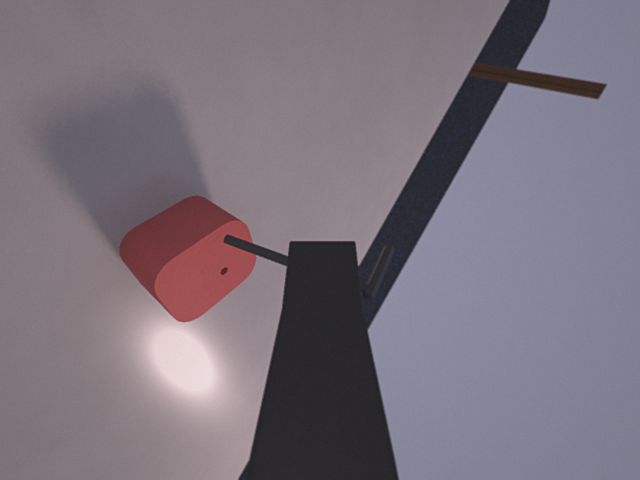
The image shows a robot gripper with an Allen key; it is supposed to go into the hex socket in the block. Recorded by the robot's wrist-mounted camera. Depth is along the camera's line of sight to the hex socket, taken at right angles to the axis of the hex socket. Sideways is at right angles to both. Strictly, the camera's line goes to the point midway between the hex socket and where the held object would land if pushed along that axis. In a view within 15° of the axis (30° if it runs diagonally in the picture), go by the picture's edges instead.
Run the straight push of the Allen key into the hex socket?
No. Swing the Allen key's rear end 13° toward the bottom of the picture and 4° to the near side, pivoting on its tip. Shift the Allen key 0.0107 m toward the bottom of the picture and 0.0239 m to the far side. Then push it straight in.
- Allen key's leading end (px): [226, 238]
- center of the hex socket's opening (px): [224, 271]
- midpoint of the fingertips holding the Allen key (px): [322, 264]
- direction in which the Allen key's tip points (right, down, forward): [-0.90, -0.29, 0.34]
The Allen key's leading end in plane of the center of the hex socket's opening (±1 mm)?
no
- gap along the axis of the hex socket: 0.0106 m
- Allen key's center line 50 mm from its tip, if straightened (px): [332, 313]
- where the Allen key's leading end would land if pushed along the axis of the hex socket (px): [209, 226]
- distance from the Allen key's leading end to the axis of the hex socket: 0.0262 m
